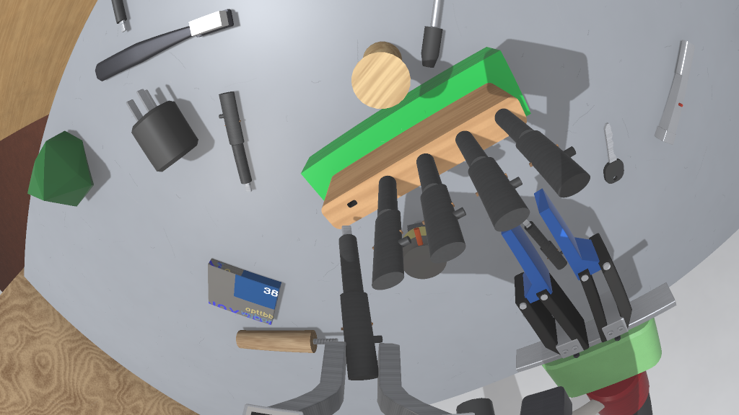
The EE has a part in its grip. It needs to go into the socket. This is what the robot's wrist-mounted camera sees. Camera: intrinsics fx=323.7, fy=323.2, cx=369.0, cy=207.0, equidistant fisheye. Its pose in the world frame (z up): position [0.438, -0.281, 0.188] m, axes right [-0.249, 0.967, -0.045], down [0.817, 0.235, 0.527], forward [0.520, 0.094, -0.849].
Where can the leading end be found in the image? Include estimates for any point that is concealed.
(346, 227)
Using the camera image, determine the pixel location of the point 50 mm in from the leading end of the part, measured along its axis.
(357, 327)
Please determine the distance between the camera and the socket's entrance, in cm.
15.3 cm
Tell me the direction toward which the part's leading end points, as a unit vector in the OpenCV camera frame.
[-0.13, -0.70, 0.71]
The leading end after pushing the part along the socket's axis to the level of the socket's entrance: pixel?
(348, 215)
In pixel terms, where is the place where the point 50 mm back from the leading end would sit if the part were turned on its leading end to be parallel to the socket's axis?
(331, 311)
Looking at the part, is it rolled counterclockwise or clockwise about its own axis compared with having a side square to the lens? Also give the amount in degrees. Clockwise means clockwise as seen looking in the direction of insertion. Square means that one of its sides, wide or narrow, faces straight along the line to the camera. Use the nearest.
Unclear from this view: probably between 34 degrees clockwise and 3 degrees clockwise. I'd look again from closer, or from another side.
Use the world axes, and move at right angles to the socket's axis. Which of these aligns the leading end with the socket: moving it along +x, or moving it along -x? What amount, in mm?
-x, 7 mm
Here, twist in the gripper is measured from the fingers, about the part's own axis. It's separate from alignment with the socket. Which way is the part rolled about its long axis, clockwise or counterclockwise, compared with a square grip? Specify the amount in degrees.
Unclear from this view: somewhere between 33 degrees clockwise and 2 degrees clockwise. A closer look or another angle would help.
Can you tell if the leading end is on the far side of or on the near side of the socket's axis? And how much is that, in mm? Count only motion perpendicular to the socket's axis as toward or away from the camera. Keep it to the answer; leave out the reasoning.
Far side, 7 mm
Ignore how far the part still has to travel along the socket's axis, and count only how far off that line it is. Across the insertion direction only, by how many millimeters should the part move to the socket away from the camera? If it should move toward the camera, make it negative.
-7 mm
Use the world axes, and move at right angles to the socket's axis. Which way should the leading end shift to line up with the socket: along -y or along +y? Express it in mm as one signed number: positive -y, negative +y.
0
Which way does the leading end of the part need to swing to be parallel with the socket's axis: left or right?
Right
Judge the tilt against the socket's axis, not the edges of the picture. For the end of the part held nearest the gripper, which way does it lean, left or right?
right
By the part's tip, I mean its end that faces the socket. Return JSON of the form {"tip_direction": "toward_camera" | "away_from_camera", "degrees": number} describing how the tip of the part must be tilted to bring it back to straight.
{"tip_direction": "away_from_camera", "degrees": 11}
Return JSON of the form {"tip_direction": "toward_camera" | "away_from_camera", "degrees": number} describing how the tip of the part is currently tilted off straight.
{"tip_direction": "toward_camera", "degrees": 11}
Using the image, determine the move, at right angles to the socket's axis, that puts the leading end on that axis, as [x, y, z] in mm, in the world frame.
[-6.9, 0.4, 0.0]
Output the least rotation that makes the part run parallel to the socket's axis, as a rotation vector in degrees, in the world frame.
[13, -10, 0]
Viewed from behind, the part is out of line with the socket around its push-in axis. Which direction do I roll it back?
Counterclockwise
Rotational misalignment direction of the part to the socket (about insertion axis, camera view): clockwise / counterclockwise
clockwise
